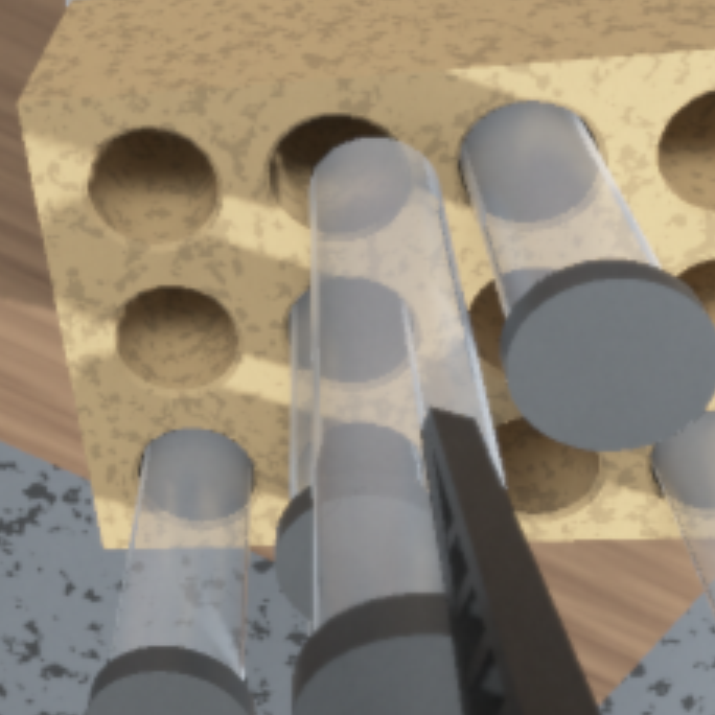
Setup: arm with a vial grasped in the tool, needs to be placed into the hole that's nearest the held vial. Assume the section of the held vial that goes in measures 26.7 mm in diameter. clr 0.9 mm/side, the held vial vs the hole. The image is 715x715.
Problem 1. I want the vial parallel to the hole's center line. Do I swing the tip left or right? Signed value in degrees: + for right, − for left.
-1
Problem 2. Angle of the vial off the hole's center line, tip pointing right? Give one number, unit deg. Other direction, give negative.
1
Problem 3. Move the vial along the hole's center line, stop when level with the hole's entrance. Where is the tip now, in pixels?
[372, 181]
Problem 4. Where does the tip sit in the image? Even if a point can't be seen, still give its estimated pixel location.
[374, 191]
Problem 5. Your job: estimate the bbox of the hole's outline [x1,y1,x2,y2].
[268, 118, 404, 236]
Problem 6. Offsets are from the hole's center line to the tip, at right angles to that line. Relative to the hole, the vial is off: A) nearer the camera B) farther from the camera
B
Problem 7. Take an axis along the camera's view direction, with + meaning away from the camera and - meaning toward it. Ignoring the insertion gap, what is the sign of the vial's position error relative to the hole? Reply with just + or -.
+
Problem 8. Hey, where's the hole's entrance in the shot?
[336, 178]
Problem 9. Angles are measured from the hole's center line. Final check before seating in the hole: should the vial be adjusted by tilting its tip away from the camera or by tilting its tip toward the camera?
It should be adjusted by tilting its tip 2° away from the camera.
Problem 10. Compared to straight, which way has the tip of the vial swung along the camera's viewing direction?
Toward the camera
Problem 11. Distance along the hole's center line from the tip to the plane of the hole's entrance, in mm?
4.3 mm
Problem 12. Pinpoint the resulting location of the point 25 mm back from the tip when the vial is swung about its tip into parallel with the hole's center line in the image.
[383, 259]
